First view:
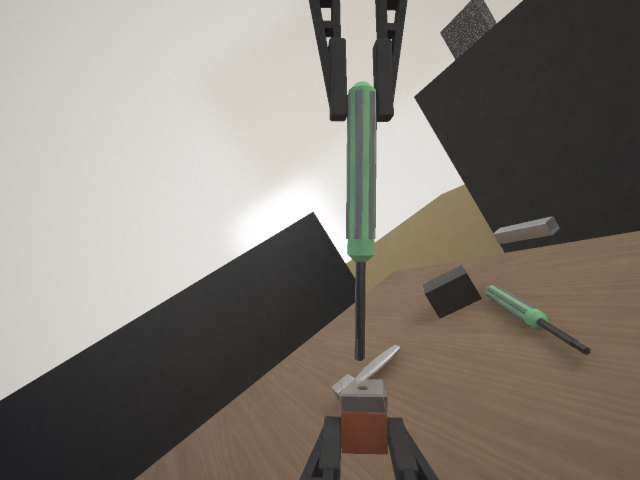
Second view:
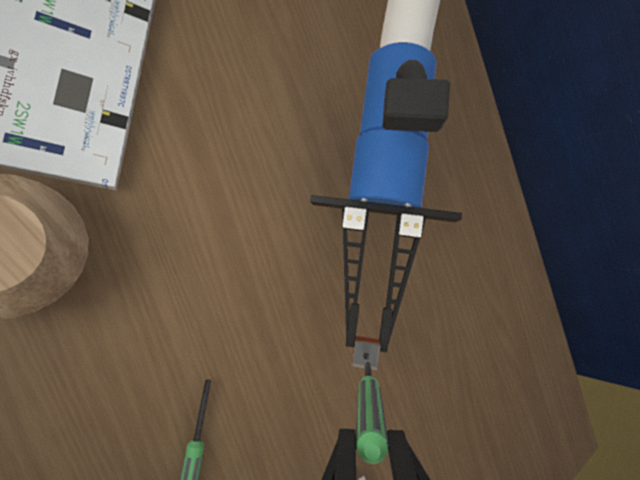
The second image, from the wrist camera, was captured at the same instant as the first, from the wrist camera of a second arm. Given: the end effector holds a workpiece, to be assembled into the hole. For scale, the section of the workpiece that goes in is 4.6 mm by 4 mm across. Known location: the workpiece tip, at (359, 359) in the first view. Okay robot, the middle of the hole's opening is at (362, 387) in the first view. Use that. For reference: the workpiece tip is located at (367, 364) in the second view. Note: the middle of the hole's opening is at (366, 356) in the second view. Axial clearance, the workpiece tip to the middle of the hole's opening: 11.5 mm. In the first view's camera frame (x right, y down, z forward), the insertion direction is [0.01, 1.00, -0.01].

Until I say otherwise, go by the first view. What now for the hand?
Twist the workpiece 8° clockwise, as seen from its tail end. Shift the workpiece 1 mm right and 3 mm to the near side. Then guide it straight in.
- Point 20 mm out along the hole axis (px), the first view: (362, 342)
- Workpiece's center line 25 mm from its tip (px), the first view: (360, 304)
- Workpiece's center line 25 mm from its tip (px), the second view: (368, 375)
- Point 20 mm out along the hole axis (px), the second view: (367, 364)
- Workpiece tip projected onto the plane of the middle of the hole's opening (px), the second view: (367, 360)
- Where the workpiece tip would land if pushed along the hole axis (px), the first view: (359, 384)
